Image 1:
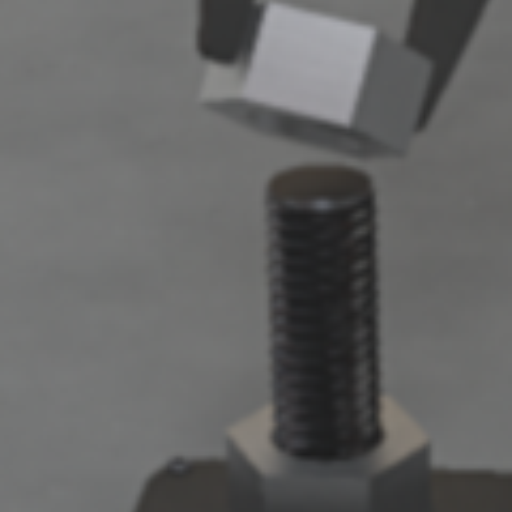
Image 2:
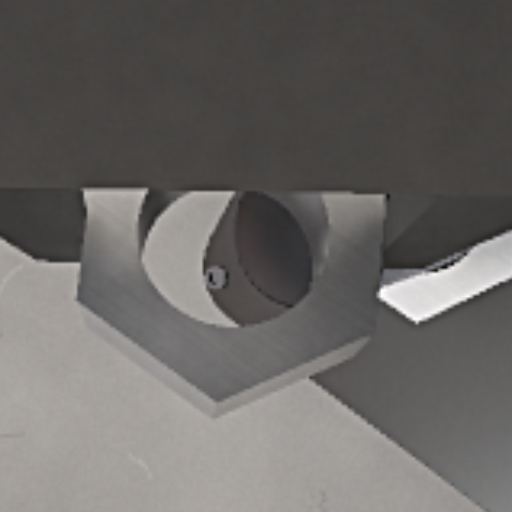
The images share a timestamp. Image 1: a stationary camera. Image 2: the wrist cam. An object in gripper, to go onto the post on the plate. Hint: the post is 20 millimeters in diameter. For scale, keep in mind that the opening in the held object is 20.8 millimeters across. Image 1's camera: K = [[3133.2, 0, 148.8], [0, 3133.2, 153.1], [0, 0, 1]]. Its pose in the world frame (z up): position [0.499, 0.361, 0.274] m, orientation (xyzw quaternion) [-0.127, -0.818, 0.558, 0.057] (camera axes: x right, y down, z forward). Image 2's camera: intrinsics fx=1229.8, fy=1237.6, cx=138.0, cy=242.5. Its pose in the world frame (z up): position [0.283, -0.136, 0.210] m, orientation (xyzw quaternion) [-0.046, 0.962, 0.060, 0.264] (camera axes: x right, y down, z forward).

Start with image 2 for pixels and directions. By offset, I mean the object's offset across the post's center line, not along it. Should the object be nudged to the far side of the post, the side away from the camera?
No
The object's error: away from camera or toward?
Away from the camera.
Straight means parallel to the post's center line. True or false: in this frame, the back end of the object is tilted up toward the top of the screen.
True
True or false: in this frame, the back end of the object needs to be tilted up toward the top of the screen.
False
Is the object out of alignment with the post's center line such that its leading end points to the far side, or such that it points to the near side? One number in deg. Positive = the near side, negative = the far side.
-33
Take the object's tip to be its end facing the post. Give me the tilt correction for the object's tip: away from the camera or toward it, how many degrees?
Toward the camera, 33°
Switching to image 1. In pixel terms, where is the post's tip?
(320, 183)
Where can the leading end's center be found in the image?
(301, 130)
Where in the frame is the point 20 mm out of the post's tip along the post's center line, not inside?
(316, 75)
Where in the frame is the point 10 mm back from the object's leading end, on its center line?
(317, 74)
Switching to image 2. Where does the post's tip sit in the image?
(298, 235)
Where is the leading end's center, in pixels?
(226, 267)
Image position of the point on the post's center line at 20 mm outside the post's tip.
(227, 250)
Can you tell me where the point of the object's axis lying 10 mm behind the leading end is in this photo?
(230, 247)
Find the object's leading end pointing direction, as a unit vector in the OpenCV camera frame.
[0.03, 0.24, 0.97]
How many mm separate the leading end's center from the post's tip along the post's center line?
12 mm
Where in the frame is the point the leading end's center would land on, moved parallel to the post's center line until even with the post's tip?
(267, 257)
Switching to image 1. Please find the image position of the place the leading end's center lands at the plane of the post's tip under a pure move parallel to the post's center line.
(303, 193)
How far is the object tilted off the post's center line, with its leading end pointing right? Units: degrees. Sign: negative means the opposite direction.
-17
